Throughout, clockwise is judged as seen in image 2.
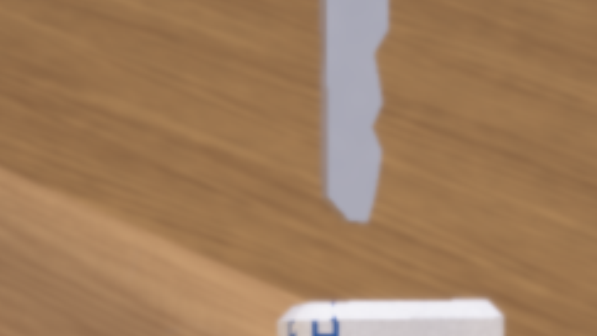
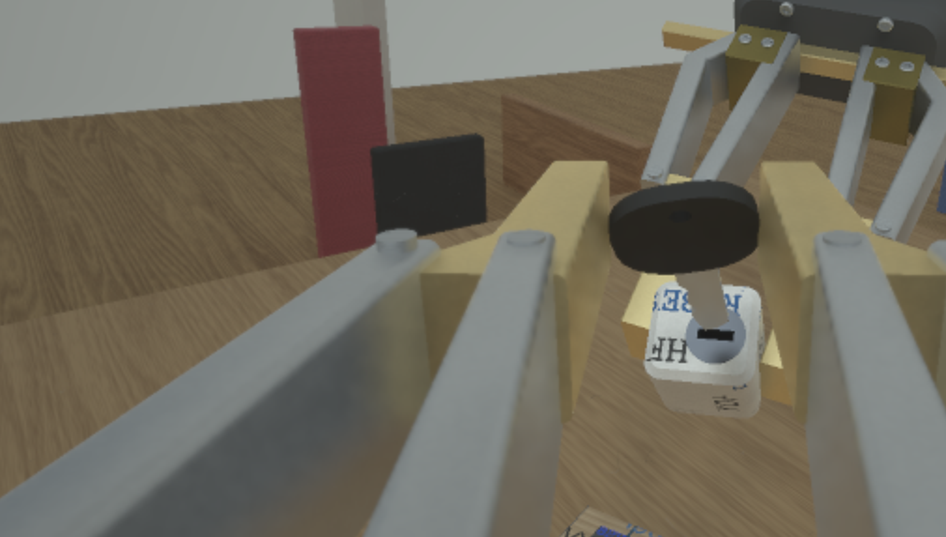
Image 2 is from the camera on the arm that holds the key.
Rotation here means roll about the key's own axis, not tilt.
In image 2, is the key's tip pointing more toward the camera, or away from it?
away
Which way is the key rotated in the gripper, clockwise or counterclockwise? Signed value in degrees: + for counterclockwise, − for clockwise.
5
